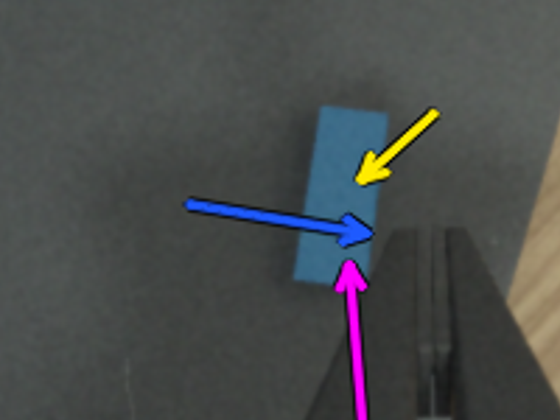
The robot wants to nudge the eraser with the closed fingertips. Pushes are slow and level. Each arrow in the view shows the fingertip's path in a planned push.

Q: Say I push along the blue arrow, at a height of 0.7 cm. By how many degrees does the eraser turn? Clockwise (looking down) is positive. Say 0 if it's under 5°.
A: -49
